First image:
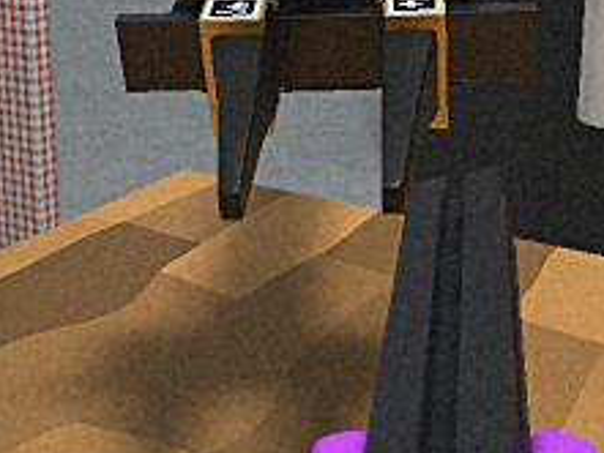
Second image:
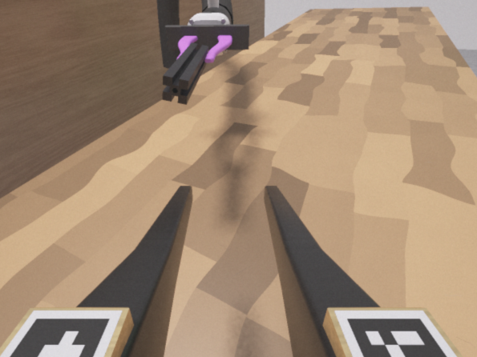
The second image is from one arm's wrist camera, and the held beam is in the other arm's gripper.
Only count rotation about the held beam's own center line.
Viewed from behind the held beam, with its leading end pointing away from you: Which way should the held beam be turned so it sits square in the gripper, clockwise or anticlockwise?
clockwise
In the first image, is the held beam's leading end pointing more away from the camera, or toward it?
away
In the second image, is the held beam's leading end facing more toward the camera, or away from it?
toward
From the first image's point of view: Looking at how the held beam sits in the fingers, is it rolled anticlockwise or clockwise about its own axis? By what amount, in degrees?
anticlockwise, 12 degrees
